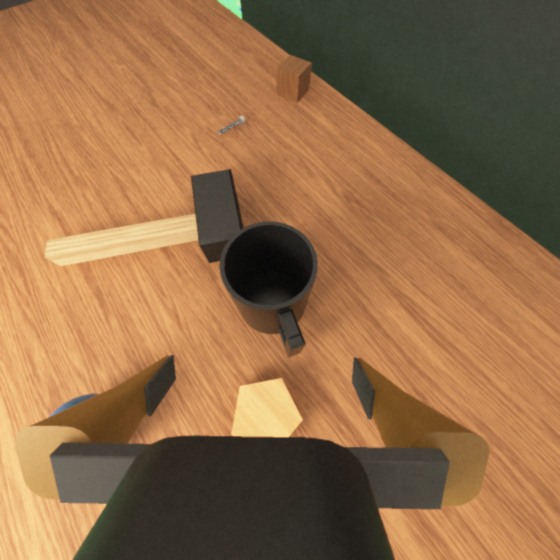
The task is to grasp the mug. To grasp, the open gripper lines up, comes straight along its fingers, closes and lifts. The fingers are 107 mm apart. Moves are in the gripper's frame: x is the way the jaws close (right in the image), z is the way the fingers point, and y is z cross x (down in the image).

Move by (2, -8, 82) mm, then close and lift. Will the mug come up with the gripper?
Yes

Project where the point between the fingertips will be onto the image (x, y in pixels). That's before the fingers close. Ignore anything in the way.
(271, 309)

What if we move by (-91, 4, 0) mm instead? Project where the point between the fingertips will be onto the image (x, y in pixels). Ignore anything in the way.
(114, 372)

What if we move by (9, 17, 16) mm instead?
(278, 378)

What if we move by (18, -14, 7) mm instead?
(293, 342)
